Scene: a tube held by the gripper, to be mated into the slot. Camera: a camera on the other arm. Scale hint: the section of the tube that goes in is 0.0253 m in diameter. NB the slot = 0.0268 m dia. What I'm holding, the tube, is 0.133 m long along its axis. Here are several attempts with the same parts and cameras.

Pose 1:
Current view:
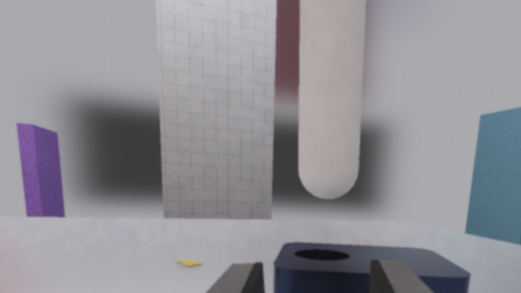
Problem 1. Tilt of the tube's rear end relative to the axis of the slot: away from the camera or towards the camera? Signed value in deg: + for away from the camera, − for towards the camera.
0
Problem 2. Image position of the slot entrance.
(322,254)
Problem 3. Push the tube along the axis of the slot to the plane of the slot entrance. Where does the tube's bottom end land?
(324,260)

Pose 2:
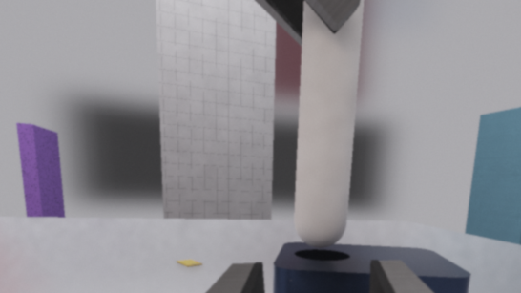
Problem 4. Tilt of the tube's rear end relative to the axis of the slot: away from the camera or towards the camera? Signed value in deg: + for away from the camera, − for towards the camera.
-1
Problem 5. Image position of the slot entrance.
(322,254)
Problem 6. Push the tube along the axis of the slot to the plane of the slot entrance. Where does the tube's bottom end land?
(318,252)

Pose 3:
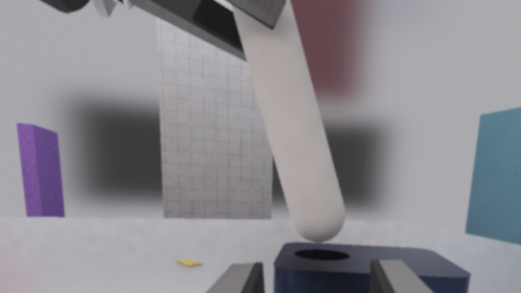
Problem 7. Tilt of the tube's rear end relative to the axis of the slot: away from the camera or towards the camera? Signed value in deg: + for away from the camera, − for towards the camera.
5
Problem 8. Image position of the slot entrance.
(322,254)
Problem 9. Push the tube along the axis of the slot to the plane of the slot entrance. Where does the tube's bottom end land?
(324,255)

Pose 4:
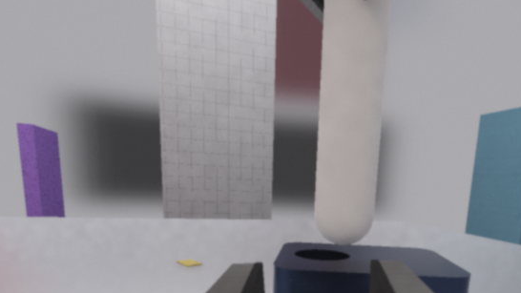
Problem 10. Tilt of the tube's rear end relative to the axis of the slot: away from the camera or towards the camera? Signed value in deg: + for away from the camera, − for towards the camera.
0
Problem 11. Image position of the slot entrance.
(322,254)
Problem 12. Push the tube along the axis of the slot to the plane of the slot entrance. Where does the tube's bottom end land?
(341,261)

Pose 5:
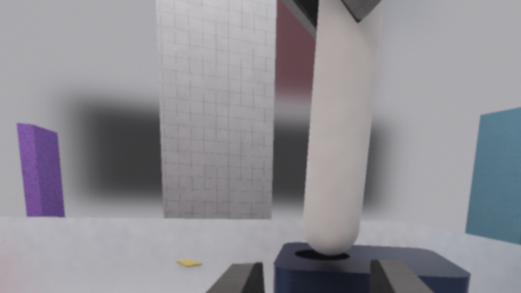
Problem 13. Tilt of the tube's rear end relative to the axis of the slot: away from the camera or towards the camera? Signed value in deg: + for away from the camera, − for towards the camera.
-1
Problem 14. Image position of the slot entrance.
(322,254)
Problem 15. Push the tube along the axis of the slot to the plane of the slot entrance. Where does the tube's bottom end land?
(328,258)

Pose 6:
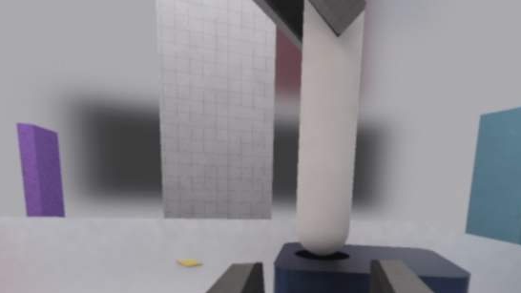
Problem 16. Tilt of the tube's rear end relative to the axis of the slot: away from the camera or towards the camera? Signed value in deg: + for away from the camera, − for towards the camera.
0
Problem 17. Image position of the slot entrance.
(322,254)
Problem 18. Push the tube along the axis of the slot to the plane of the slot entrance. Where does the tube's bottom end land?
(321,254)

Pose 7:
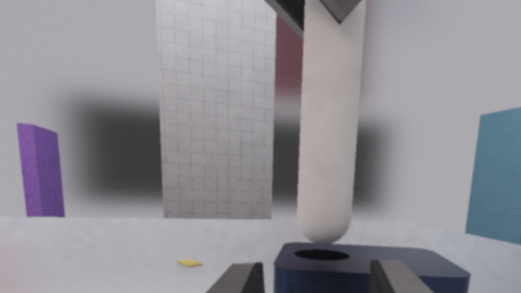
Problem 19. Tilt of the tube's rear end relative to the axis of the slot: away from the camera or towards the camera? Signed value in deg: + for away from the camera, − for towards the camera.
0
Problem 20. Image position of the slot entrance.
(322,254)
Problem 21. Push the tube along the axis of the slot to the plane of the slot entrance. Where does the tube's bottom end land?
(322,254)

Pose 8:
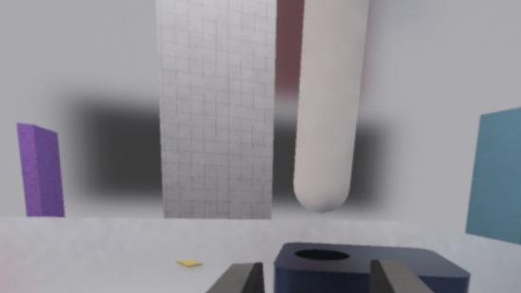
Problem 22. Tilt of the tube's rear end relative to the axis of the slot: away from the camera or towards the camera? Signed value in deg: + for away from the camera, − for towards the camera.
-5
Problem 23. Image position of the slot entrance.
(322,254)
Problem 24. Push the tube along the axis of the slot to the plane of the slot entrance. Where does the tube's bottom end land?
(317,254)
